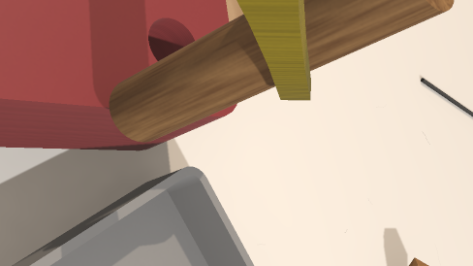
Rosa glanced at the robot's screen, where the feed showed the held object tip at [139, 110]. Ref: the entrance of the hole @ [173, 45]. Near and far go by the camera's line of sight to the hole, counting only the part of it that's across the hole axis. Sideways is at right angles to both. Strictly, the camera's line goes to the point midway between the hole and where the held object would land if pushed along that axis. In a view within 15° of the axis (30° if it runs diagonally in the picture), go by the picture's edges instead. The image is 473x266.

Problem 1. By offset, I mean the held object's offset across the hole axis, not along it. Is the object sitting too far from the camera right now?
No

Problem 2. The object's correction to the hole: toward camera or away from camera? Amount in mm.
Away from camera, 24.7 mm.

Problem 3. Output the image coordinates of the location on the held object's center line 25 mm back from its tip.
[209, 75]

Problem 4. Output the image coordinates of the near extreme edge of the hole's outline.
[153, 55]

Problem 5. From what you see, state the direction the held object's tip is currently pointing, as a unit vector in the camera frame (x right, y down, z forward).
[-0.77, 0.29, 0.56]

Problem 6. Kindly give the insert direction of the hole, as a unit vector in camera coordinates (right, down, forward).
[-0.77, 0.29, 0.56]

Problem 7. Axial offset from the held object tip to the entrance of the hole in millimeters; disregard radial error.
5.9 mm

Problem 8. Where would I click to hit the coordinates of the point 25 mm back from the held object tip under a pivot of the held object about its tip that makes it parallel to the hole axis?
[209, 75]

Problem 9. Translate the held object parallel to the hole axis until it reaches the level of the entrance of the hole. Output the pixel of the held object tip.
[124, 117]

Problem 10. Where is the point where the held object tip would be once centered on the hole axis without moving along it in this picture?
[187, 37]
